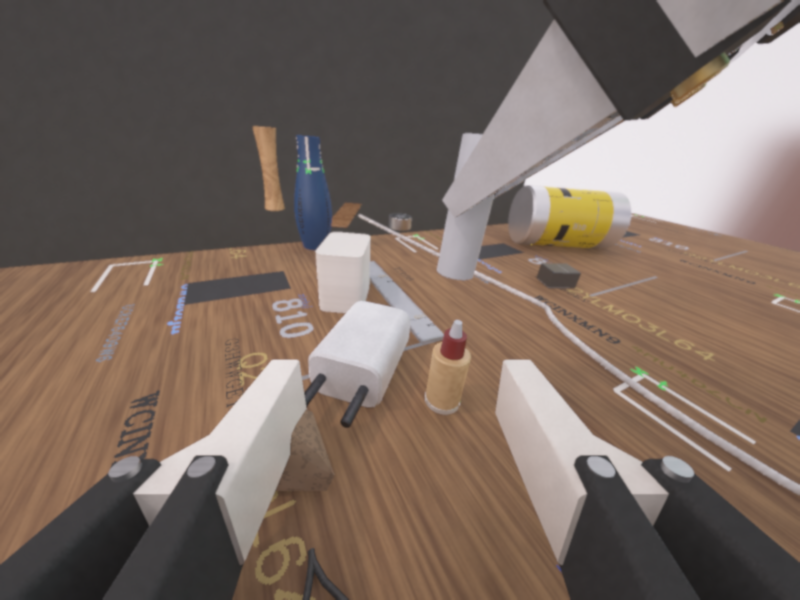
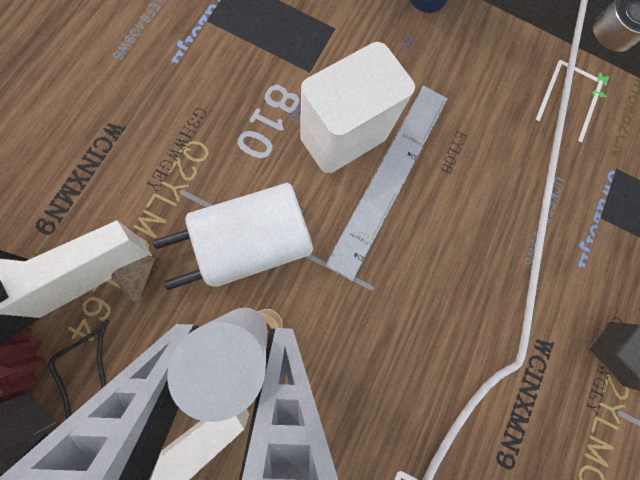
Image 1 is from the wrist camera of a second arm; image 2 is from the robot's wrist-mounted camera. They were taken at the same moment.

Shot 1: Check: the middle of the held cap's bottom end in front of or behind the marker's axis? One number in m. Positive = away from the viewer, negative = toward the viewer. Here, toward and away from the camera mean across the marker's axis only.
+0.001
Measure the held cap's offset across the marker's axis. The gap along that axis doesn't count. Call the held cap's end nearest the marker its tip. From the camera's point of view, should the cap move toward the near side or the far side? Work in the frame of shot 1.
Toward the near side.
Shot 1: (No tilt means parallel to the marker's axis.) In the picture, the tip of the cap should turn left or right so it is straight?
right
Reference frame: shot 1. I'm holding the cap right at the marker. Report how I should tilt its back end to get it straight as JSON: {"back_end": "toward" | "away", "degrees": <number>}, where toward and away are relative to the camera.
{"back_end": "toward", "degrees": 5}
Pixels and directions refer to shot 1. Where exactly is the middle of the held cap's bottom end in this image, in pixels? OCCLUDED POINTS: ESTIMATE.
(454, 273)
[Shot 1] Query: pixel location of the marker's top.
(458, 322)
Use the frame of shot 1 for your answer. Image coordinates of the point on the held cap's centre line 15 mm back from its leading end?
(464, 231)
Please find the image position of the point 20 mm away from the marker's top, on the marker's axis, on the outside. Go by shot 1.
(468, 274)
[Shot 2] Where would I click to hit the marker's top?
(253, 339)
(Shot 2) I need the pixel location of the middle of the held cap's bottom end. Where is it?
(243, 331)
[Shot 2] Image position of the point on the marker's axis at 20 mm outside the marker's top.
(242, 350)
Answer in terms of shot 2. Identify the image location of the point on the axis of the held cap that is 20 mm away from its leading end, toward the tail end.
(235, 343)
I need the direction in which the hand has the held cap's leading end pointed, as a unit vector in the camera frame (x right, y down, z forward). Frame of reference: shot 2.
[-0.16, 0.16, 0.97]
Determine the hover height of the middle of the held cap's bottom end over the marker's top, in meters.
0.019
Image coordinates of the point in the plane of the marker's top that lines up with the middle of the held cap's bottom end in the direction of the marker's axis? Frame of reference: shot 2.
(253, 324)
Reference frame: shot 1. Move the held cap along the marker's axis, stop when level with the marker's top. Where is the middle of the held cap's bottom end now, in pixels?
(446, 317)
